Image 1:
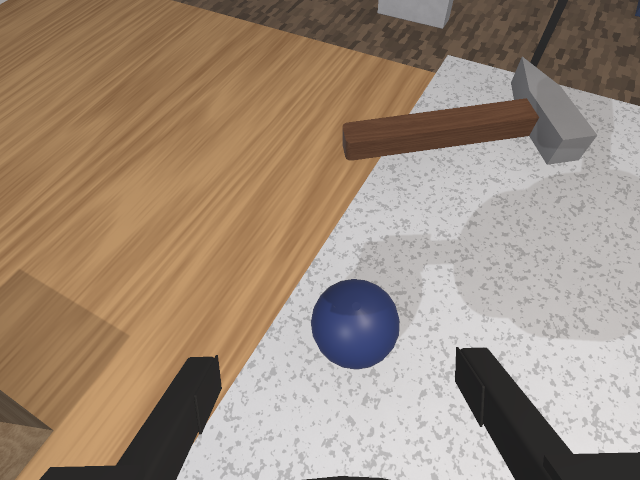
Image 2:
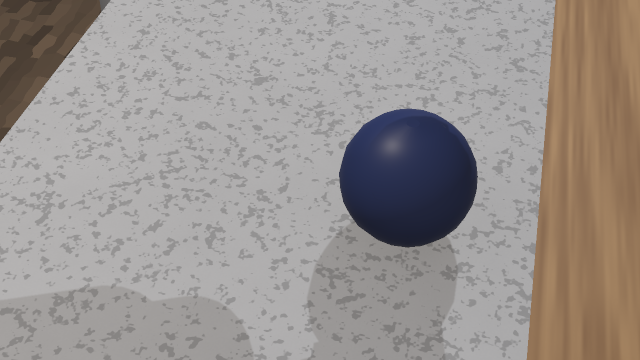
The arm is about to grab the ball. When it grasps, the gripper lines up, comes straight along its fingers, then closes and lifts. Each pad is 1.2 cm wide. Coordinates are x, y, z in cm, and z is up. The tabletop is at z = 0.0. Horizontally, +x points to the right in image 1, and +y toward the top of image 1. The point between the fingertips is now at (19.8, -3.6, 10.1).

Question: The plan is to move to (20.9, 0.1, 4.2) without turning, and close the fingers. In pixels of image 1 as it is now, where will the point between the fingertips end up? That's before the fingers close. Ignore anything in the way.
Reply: (357, 321)

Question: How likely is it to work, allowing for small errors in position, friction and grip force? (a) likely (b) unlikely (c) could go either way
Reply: b

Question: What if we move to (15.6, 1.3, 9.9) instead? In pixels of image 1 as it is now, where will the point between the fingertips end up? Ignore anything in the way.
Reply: (230, 245)

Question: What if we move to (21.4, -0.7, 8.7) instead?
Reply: (375, 299)

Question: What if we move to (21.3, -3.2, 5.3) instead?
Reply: (371, 385)

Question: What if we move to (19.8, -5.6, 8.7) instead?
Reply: (338, 439)
